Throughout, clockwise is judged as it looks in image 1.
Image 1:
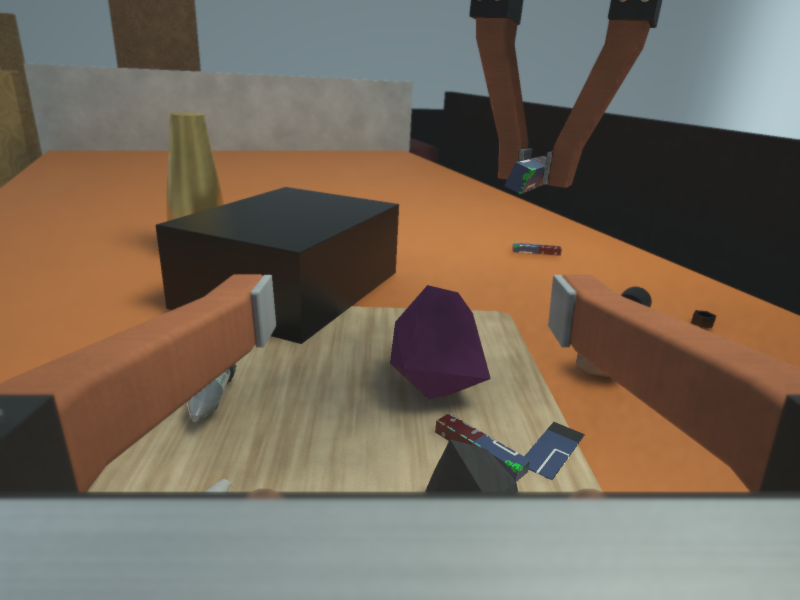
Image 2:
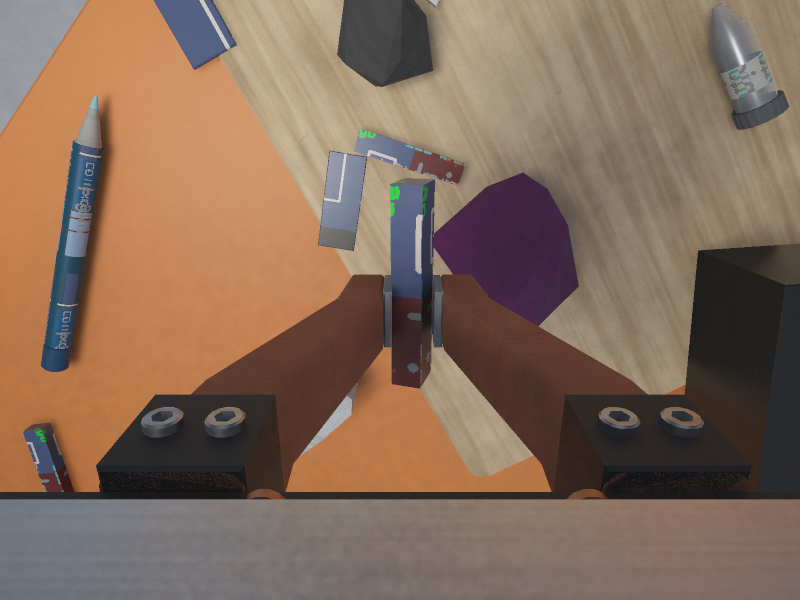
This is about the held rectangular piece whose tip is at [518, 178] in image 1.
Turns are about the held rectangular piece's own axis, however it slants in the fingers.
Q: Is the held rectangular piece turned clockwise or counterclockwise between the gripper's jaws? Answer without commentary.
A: clockwise

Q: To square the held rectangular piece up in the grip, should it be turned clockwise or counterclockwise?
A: counterclockwise
